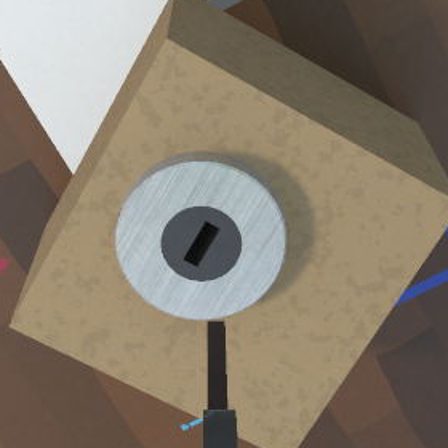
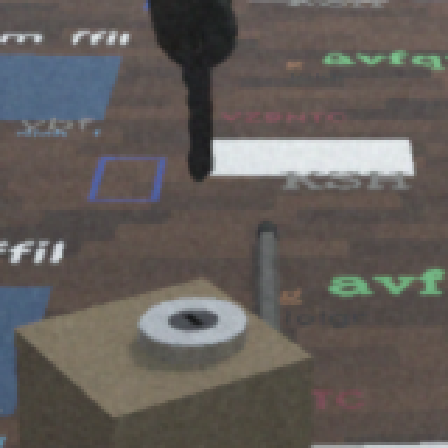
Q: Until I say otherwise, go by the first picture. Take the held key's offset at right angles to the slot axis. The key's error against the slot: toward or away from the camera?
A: Toward
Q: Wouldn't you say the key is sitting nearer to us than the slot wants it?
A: Yes
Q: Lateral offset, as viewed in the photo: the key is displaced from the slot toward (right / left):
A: Right
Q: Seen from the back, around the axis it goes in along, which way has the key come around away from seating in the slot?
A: Counterclockwise
